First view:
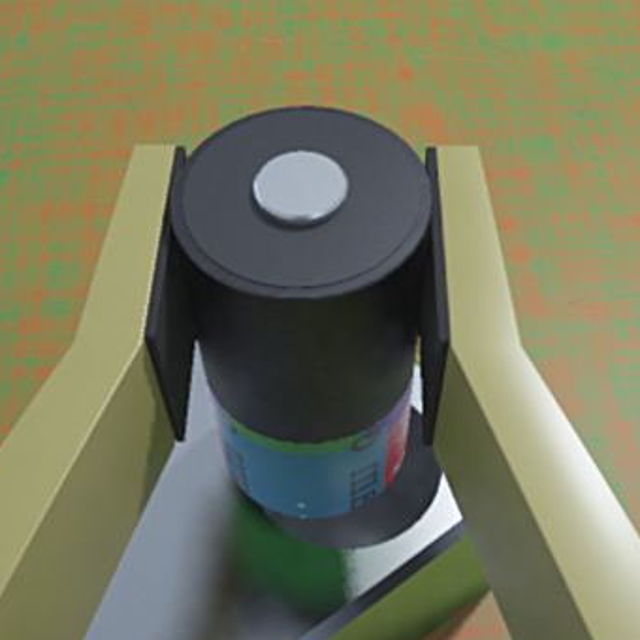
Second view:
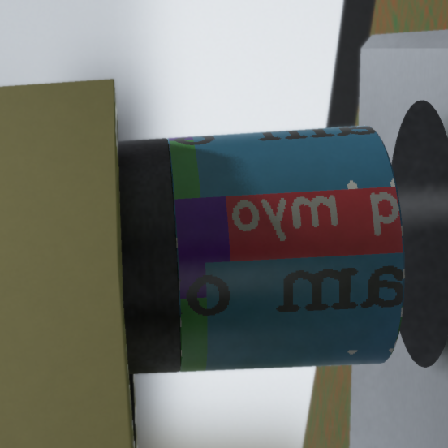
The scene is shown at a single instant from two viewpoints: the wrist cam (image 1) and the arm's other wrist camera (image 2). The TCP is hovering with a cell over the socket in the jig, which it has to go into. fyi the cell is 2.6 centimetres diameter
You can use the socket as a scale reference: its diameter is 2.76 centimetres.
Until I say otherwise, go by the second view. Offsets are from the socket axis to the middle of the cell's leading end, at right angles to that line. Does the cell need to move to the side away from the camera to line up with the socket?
No
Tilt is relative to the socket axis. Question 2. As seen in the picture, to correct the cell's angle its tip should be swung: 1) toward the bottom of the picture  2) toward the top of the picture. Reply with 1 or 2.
1
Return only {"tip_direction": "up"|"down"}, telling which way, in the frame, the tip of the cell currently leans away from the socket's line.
{"tip_direction": "up"}
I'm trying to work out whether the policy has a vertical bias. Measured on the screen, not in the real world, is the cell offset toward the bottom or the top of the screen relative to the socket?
Bottom
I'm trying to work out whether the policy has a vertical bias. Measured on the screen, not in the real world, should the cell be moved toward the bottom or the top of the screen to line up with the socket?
Top
